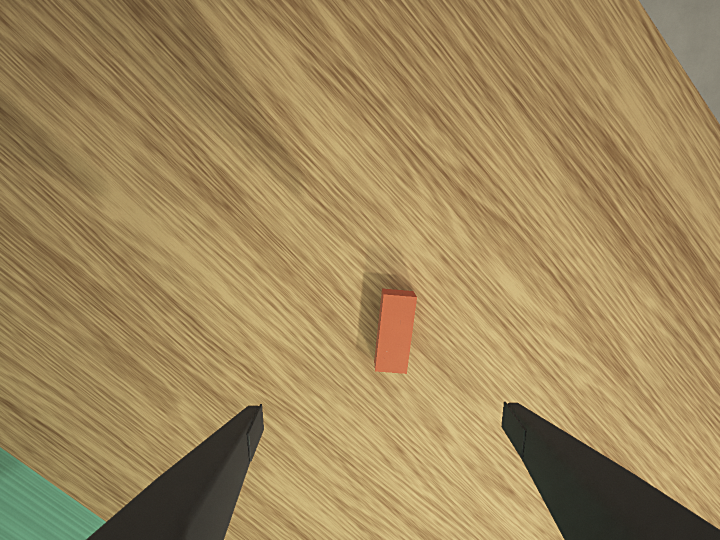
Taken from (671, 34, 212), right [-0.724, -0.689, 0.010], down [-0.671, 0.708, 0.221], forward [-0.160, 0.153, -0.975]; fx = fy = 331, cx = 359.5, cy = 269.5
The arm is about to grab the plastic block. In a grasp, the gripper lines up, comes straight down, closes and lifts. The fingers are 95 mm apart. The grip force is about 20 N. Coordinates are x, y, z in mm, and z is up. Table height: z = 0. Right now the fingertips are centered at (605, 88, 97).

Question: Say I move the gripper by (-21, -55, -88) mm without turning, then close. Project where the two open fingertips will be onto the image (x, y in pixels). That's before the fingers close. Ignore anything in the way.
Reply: (382, 291) and (530, 290)

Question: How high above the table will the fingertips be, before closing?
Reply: 9 mm

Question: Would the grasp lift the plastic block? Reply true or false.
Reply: false

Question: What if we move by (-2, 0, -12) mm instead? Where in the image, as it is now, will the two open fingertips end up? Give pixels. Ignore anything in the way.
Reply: (274, 400) and (492, 397)

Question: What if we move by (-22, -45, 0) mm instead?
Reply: (382, 376) and (627, 374)

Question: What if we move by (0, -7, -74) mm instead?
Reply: (303, 330) and (458, 329)

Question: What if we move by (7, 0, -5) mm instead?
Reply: (254, 398) and (486, 396)

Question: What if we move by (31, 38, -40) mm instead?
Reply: (189, 376) and (374, 374)

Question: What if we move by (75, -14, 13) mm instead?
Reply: (97, 272) and (398, 270)
